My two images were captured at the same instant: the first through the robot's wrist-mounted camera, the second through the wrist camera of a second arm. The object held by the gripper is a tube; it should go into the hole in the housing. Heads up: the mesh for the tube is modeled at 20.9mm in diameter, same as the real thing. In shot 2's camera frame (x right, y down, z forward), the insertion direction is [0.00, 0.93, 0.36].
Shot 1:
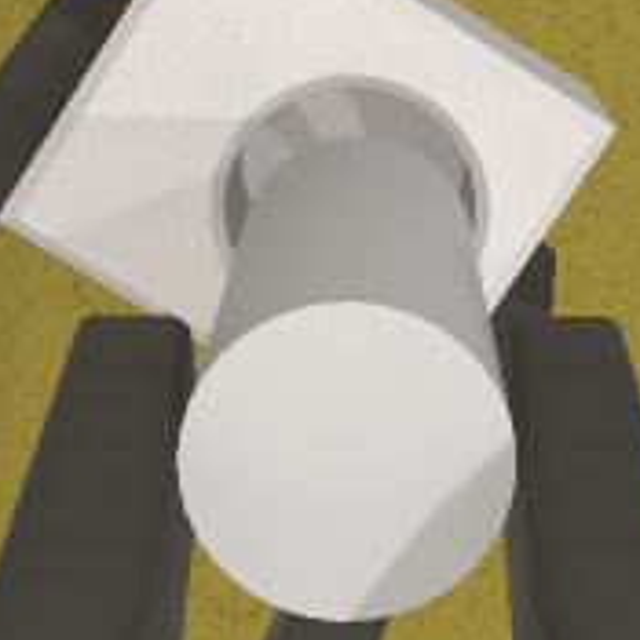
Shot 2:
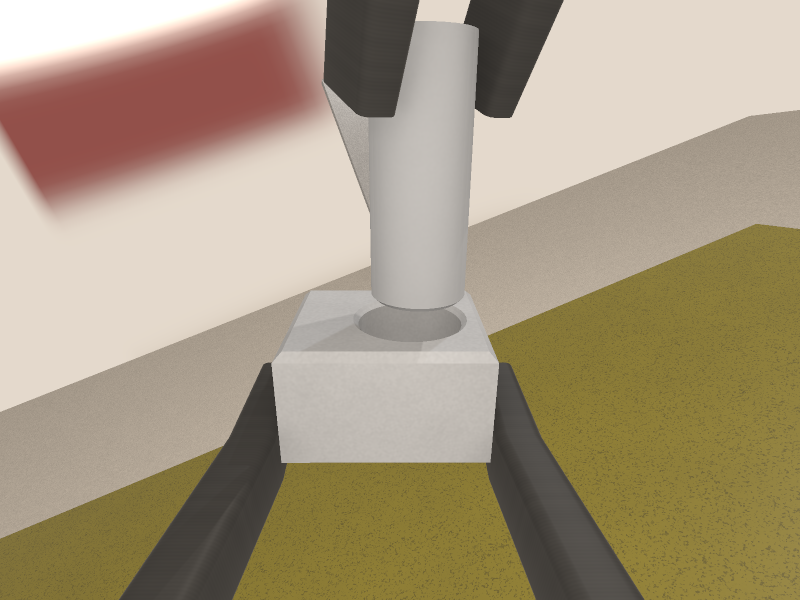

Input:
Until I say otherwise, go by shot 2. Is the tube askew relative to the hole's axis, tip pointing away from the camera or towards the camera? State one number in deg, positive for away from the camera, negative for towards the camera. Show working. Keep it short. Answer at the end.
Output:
If it were straight, the tube would be seen about 70° from end-on
It's seen about 70° from end-on
Its back end leans 70 - 70 = 0°
Final answer: 0
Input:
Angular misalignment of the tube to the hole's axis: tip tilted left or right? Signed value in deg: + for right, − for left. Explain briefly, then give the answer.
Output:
Tip at (417, 295)
50 mm back along its center line: (422, 48)
If it were straight, that would be at (422, 48)
The difference has a component of 0.0 px left
At about 5.29 px/mm, that's 0.0 / 5.29 = 0.0 mm
Its back end leans asin(0.0 / 50) = 0° that way
Final answer: 0
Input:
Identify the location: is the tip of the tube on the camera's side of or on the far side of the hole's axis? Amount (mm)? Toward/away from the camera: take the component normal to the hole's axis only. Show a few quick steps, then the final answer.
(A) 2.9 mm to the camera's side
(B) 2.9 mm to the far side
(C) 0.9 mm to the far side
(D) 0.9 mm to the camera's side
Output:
Shot 2: tip at (417, 295), hole at (409, 317)
Shot 1: tip at (357, 245), hole at (349, 211)
Let g be the gap along the axis, d the offset away from shot 2's camera, and s the offset to the right in shot 2
s ≈ 1.7 mm
In shot 2 it looks 4.9 mm out along the axis: 0.92 g + 0.39 d = 4.9
In shot 1 it looks 3.0 mm out along the axis: 0.24 g - 0.83 d + 0.5 s = 3.0
Solving: g = 5.7 mm, d = -0.9 mm
Final answer: D
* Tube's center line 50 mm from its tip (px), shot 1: (348, 447)
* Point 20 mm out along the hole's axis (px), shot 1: (345, 268)
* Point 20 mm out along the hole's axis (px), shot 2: (411, 232)
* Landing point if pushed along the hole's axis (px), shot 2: (417, 319)
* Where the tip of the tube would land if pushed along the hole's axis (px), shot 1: (358, 230)
